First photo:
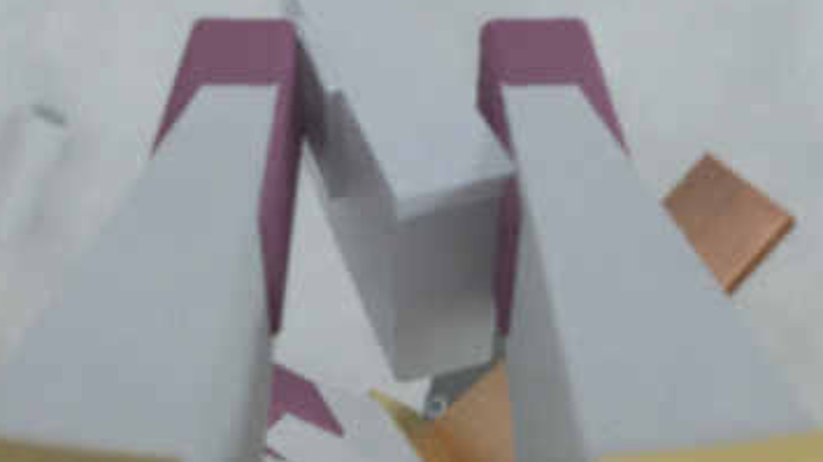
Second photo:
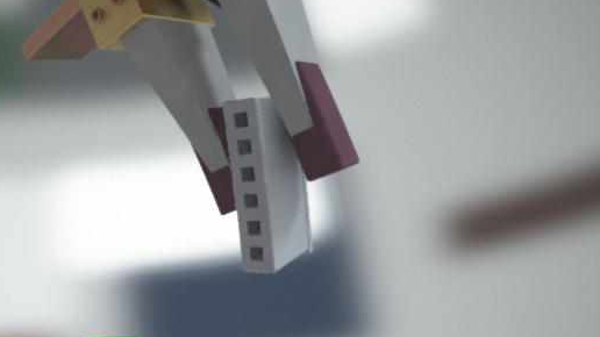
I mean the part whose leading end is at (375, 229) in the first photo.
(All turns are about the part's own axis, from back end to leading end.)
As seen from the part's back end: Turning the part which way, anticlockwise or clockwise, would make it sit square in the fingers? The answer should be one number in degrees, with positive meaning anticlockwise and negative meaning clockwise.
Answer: -18
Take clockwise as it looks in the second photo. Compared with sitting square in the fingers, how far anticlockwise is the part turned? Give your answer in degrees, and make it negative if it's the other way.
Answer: -18
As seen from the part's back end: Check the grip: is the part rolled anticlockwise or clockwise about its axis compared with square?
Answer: anticlockwise
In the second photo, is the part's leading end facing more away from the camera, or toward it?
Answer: toward
